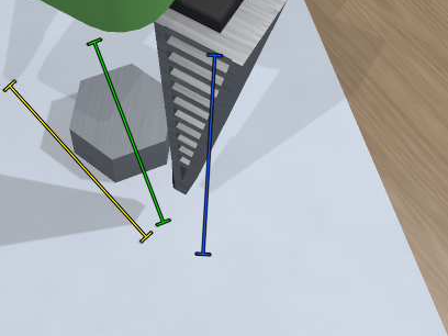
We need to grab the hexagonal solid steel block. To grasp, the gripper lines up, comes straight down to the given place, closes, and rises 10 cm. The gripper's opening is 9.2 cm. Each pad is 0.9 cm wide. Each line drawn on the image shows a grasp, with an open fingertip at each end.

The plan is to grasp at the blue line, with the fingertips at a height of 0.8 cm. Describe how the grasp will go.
The fingers miss it, and close on air.
